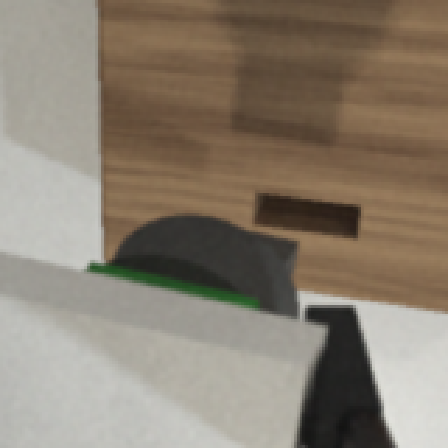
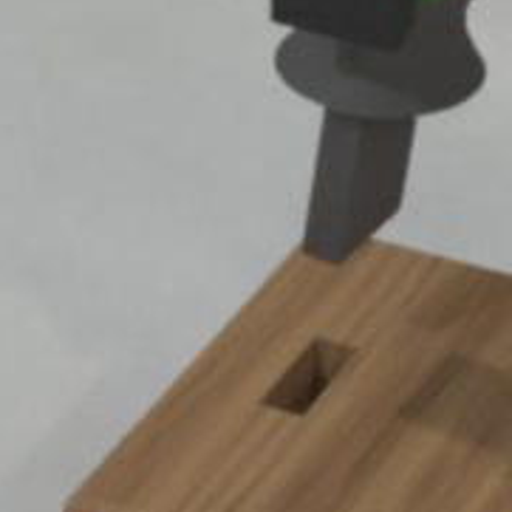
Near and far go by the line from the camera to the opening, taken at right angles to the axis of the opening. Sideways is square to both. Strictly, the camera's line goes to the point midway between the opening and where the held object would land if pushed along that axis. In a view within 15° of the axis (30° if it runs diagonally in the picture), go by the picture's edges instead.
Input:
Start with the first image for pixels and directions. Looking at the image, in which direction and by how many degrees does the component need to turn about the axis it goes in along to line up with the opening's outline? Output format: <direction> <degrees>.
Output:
counterclockwise 4.3
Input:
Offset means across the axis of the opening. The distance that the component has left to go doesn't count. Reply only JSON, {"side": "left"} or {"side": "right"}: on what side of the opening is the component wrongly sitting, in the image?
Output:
{"side": "left"}
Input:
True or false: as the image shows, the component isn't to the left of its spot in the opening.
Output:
False
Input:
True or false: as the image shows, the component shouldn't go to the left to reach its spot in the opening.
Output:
True
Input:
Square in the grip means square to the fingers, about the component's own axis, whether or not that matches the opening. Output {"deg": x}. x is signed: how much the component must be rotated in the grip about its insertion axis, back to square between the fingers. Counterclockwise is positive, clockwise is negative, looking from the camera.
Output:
{"deg": 7.4}
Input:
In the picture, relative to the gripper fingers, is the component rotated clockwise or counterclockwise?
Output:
It's rotated clockwise.
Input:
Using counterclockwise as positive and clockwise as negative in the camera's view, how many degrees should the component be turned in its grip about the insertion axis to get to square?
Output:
+7.4°
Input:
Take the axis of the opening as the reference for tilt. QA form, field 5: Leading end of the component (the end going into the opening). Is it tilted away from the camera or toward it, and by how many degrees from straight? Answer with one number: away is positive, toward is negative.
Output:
2.5°
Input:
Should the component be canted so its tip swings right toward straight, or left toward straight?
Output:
Left
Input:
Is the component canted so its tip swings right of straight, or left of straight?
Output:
Right
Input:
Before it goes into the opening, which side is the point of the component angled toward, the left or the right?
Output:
It's angled toward the right.
